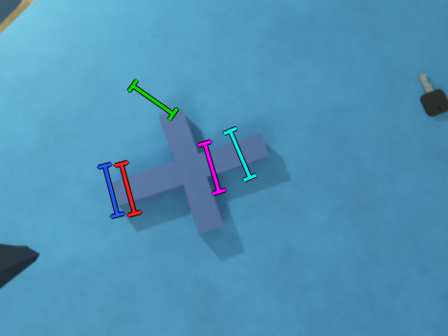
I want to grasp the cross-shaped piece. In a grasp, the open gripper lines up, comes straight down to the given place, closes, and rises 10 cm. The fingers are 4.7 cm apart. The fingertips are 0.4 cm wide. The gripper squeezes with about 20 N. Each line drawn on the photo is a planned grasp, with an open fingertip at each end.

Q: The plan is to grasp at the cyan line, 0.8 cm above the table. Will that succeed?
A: Yes
